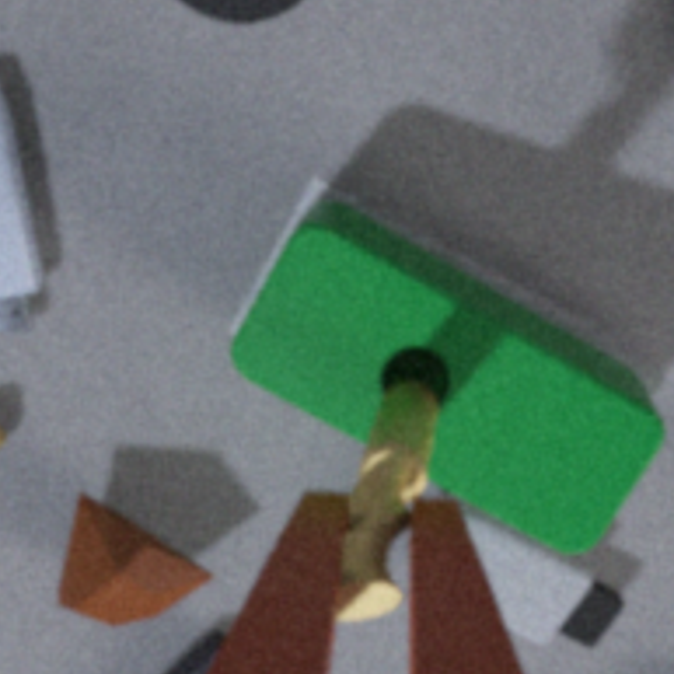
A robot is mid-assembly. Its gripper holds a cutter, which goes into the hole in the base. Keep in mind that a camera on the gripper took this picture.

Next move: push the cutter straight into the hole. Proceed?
Not yet. Swing the cutter's back end 3° right, pivoting on its leading end. Move the cutter 4.6 mm to the near side. Then guide it straight in.
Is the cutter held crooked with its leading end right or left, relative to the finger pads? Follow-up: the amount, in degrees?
right, 4°
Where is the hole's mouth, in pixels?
(415, 380)
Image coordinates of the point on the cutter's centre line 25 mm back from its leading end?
(396, 457)
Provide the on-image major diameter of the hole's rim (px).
72 px
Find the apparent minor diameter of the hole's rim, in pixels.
69 px
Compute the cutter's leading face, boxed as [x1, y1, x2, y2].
[386, 386, 431, 430]
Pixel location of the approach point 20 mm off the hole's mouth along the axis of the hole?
(413, 417)
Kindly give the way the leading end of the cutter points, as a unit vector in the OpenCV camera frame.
[0.10, -0.28, 0.96]
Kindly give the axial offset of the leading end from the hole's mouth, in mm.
0.3 mm
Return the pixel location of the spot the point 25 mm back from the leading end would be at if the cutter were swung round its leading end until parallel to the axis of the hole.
(405, 458)
